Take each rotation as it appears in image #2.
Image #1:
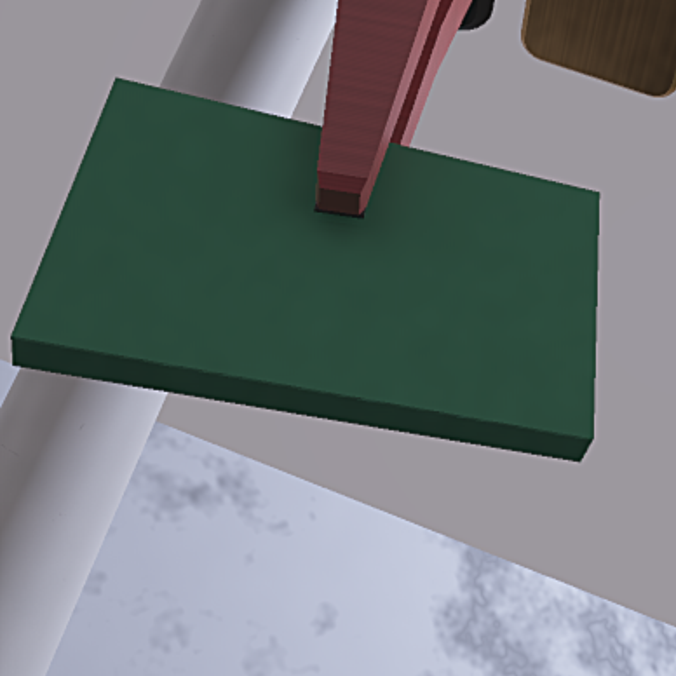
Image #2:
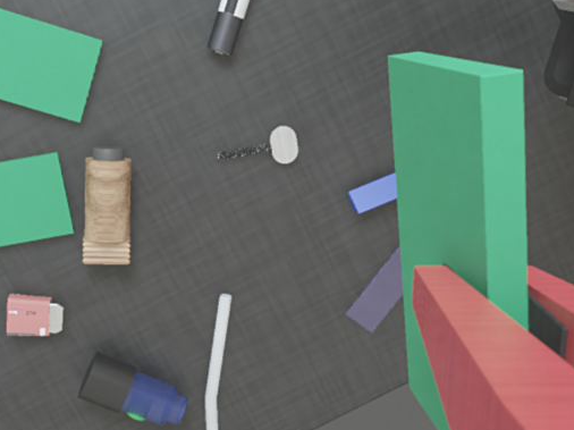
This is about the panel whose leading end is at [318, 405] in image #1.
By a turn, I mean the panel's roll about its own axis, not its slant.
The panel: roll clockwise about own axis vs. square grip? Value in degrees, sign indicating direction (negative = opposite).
-7
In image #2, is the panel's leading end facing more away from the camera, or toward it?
Away
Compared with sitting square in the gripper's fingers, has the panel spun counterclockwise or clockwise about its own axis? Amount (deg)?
7° counterclockwise
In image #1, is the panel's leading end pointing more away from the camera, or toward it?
Toward
